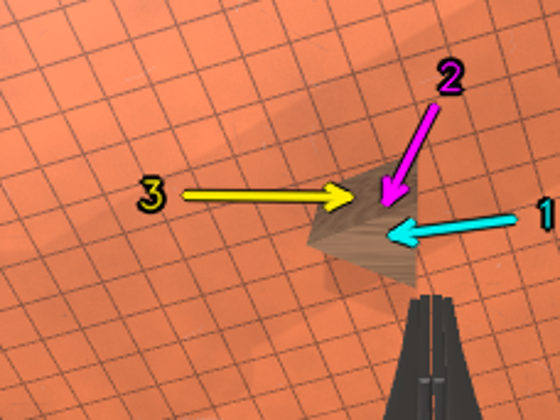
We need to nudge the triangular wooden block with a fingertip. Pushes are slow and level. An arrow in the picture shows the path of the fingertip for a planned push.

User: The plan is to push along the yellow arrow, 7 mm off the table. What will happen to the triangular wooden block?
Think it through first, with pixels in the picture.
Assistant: The push goes from [186, 195] to [348, 197].
In the picture, it goes mostly right.
The center of mass is at [383, 215]. Projected to the push's height, it's at [385, 197].
The push's line passes through the center of mass.
Pushing right, through the center of mass, slides it with almost no turn.
Answer: It slides along with almost no turn.
